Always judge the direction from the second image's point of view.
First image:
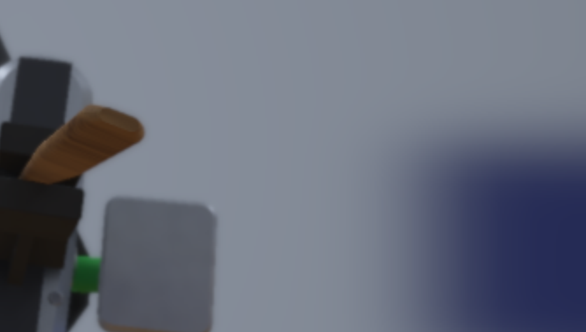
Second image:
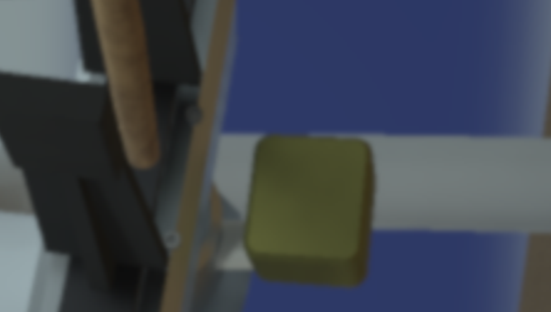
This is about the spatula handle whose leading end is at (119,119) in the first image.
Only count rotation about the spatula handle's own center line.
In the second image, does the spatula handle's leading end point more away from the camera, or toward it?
away

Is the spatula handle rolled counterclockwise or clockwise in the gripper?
counterclockwise
